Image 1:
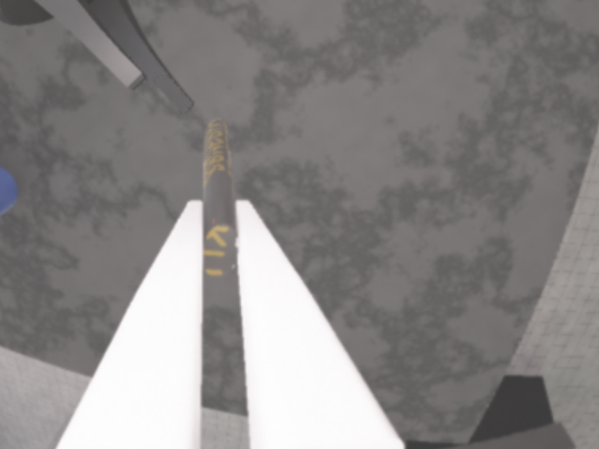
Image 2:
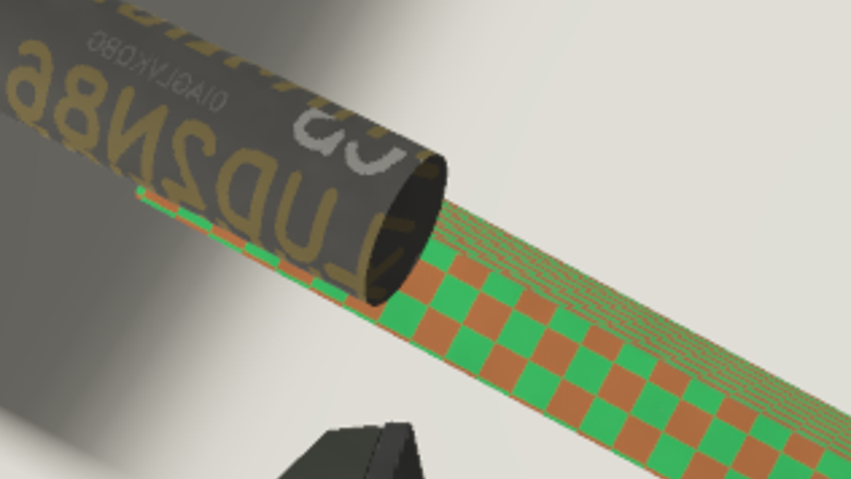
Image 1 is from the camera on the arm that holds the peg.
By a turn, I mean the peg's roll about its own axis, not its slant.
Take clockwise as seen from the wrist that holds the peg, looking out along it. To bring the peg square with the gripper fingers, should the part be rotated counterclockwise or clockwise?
counterclockwise
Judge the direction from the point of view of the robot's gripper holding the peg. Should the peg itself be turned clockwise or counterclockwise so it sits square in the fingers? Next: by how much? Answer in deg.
counterclockwise, 6°
